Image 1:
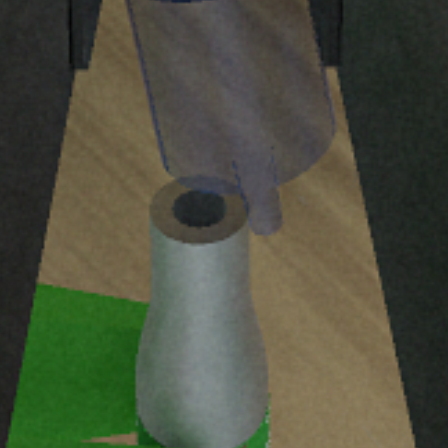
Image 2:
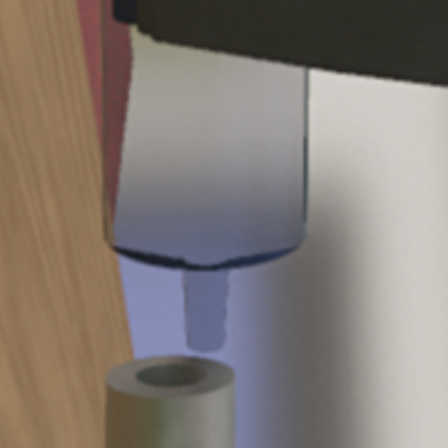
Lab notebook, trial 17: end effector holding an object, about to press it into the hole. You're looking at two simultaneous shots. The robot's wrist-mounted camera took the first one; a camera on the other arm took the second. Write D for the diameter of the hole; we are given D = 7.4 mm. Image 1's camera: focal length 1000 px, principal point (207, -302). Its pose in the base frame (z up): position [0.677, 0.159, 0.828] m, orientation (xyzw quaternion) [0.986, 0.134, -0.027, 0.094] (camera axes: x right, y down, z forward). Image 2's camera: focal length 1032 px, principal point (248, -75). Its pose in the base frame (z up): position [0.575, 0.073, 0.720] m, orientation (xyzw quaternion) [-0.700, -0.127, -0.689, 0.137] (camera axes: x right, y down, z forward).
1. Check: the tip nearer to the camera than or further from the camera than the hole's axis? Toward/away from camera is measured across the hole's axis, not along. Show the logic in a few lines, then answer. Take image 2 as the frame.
Image 2: tip at (205, 343), hole at (170, 375)
Image 1: tip at (266, 223), hole at (199, 207)
Let g be the gap along the axis, d the offset away from image 2's camera, and s the offset to the right in image 2
s ≈ 3.7 mm
In image 2 it looks 3.2 mm out along the axis: 0.95 g + 0.3 d - 0.01 s = 3.2
In image 1 it looks 8.7 mm across the axis (right is positive): 1.0 d - 0.03 s = 8.7
Solving: g = 0.6 mm, d = 8.8 mm
Answer: further
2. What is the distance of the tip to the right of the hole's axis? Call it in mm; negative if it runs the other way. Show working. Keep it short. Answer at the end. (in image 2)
Tip at (205, 343), hole at (170, 375)
Gap along the axis ≈ 0.5 mm
Pushed straight in, it lands at (205, 348)
Its miss has a component of 34.6 px to the right
Scale that way ≈ 9.29 px/mm
Offset = 34.6 / 9.29 = 3.7 mm
Answer: +3.7
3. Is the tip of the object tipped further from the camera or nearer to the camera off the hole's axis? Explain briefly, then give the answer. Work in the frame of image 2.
If it were straight, the object would be seen about 74° from end-on
It's seen about 63° from end-on
Its tail end leans 74 - 63 = 11° nearer to the camera, so its tip points further from the camera
Answer: further
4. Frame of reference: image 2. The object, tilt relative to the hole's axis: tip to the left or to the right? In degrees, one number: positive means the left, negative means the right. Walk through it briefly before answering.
Tip at (205, 343)
30 mm back along its center line: (205, 80)
If it were straight, that would be at (206, 73)
The difference has a component of 1.7 px to the left
At about 8.89 px/mm, that's 1.7 / 8.89 = 0.2 mm
Its tail end leans asin(0.2 / 30) = 0° that way
Answer: 0
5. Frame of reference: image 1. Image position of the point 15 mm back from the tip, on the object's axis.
(245, 121)
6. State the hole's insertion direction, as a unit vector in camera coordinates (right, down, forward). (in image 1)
[0.01, 0.98, 0.19]
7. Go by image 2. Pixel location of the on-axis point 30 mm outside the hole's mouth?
(173, 82)
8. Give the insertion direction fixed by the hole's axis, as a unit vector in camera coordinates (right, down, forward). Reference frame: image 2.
[0.00, 0.99, -0.10]
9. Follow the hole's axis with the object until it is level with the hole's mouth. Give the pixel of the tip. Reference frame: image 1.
(266, 227)
